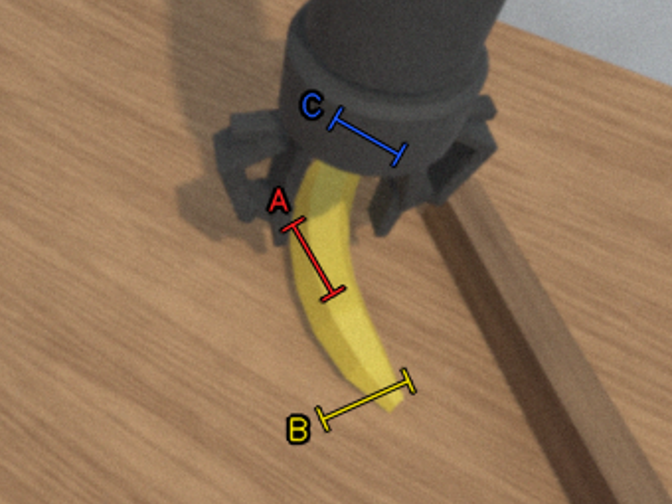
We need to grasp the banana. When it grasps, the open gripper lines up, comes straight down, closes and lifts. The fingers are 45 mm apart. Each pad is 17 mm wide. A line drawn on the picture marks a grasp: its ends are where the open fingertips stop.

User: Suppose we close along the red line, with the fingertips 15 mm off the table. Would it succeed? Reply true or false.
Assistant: false
